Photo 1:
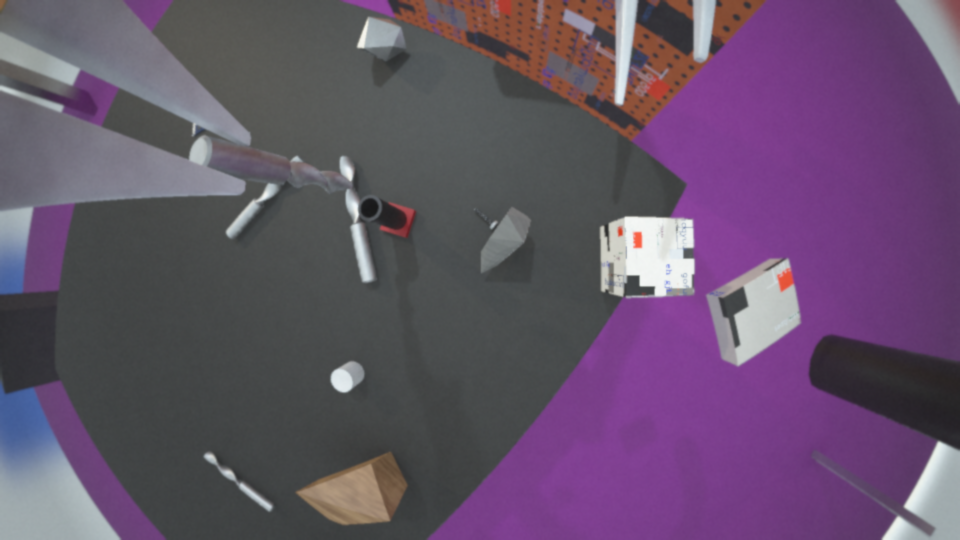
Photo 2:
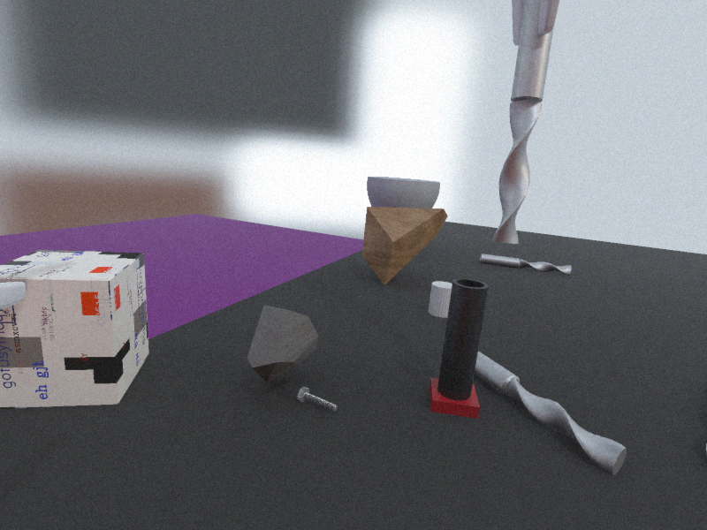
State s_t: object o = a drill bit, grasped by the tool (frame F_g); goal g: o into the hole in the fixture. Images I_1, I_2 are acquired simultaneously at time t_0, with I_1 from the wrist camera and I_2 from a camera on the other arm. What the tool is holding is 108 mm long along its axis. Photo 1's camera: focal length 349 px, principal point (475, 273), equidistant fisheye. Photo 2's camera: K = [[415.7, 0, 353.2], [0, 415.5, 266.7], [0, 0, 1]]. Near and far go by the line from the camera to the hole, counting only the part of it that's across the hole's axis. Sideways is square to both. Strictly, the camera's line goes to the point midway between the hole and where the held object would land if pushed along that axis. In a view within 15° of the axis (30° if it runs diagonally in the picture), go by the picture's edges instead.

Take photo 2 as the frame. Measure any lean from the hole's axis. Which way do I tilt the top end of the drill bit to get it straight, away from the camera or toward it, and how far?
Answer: Toward the camera, 6 degrees
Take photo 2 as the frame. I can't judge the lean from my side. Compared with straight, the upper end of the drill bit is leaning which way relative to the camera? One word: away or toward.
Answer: away
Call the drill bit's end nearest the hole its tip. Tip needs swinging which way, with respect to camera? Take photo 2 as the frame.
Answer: Away from the camera.
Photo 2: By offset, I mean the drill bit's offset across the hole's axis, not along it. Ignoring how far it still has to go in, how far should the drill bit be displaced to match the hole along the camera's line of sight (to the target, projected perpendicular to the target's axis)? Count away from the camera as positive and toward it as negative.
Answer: +5 mm
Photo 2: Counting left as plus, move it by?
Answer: 12 mm
